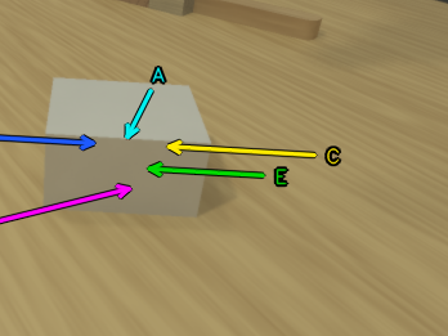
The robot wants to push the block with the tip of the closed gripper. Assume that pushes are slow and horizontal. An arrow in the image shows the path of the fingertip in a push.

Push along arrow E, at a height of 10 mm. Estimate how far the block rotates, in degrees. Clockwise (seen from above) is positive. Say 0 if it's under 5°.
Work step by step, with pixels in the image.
The push goes from (262, 175) to (150, 168).
In the image, it goes mostly left.
The center of mass is at (120, 143). Projected to the push's height, it's at (119, 151).
The push's line passes below the center of mass.
Pushing left, below the center of mass, turns it clockwise.
Answer: 13
